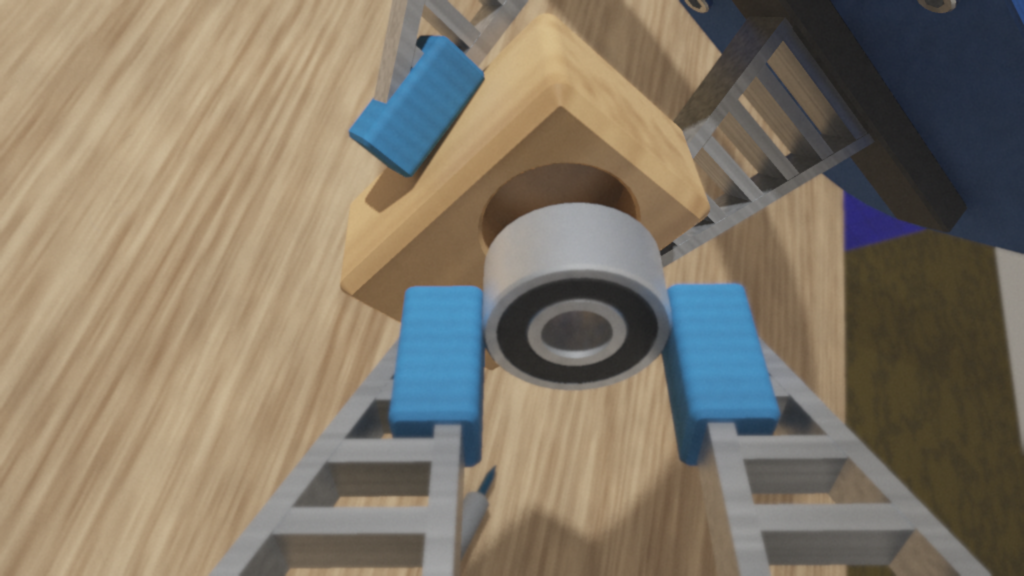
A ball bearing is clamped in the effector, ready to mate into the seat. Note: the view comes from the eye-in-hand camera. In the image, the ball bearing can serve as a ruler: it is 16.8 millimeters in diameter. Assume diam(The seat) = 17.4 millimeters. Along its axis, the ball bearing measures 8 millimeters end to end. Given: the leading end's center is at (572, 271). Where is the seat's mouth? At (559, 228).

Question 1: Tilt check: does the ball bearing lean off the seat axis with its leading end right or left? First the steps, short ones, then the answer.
Leading end at (572, 271)
10 mm back along its center line: (578, 352)
If it were straight, that would be at (585, 351)
The difference has a component of 7.0 px left
At about 11.58 px/mm, that's 7.0 / 11.58 = 0.6 mm
Its back end leans asin(0.6 / 10) = 3° that way, so its leading end points right
Final answer: Right
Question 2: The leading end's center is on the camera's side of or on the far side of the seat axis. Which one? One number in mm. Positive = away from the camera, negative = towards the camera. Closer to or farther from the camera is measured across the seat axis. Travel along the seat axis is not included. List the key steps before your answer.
Leading end at (572, 271), seat at (559, 228)
Gap along the axis ≈ 12.6 mm
Pushed straight in, it lands at (558, 188)
Its miss has a component of 39.8 px towards the camera
Scale that way ≈ 7.0 px/mm
Offset = 39.8 / 7.0 = 5.7 mm
Final answer: -5.7
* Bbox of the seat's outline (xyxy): [482, 165, 636, 283]
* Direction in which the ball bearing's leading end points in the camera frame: [0.00, -0.71, 0.70]
